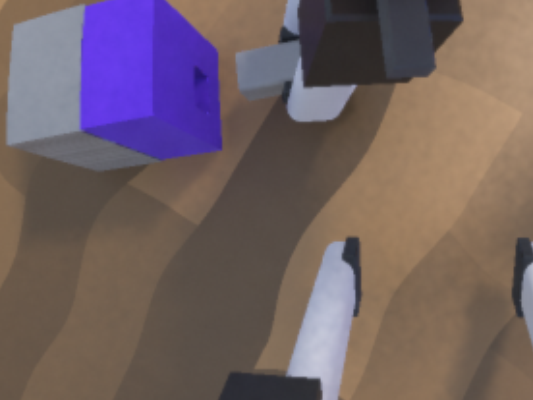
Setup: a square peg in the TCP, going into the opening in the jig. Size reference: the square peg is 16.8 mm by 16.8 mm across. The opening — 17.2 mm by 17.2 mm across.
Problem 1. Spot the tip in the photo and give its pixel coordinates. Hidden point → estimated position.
(243, 77)
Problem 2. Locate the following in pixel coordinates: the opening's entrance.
(202, 90)
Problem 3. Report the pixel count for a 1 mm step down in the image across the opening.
2.4
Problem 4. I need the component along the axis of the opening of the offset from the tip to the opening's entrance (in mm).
21.4
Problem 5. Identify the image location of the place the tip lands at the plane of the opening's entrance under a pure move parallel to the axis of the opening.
(194, 85)
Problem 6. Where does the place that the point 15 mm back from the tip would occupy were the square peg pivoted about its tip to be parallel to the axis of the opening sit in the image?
(278, 71)
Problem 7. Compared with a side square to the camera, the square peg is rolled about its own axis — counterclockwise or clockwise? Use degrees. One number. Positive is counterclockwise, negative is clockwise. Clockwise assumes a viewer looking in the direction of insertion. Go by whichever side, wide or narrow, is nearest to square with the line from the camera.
-20
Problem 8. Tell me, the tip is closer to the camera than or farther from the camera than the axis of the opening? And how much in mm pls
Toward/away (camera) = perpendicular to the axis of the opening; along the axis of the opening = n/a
Can't tell exactly from this view: probably between 10.0 mm closer and 0.0 mm. I'd look again from closer, or from another side.
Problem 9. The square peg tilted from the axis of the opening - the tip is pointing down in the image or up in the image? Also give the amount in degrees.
2 degrees down
